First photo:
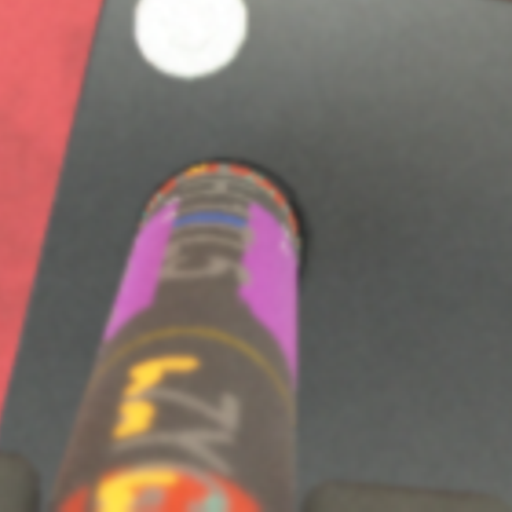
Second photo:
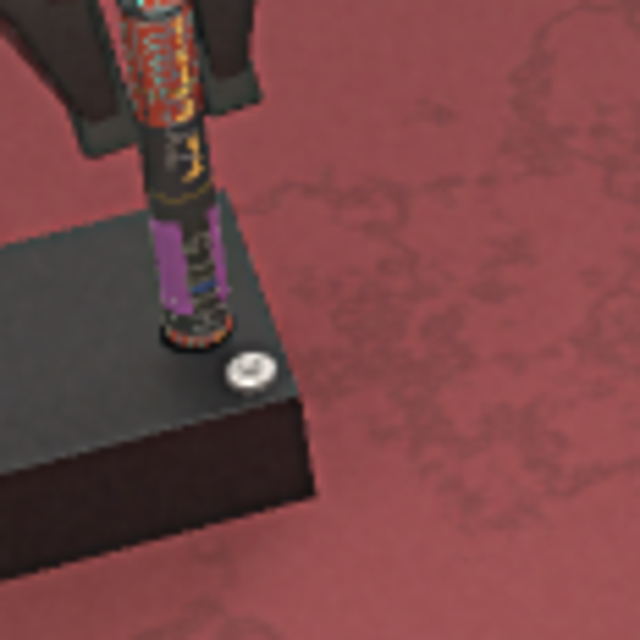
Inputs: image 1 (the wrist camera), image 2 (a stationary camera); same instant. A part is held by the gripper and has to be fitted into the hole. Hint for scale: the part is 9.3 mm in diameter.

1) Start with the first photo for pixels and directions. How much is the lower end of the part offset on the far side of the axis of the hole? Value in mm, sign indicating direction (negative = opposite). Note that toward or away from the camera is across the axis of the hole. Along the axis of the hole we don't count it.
-1
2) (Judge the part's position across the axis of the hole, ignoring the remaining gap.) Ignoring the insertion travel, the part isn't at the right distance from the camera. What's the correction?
Move it farther from the camera.
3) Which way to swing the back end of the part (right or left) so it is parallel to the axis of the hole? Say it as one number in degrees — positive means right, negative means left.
1
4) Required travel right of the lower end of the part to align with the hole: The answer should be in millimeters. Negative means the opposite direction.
0
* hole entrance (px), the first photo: (222, 250)
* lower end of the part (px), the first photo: (218, 245)
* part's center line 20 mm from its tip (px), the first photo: (196, 377)
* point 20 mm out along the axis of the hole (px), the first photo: (211, 388)
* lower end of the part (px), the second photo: (198, 323)
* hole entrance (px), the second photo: (195, 327)
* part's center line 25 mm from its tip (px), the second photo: (179, 188)
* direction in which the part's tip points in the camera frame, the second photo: [0.00, 0.78, 0.62]
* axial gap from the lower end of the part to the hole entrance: 1 mm
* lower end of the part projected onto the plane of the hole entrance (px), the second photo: (199, 329)
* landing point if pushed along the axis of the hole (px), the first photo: (218, 239)
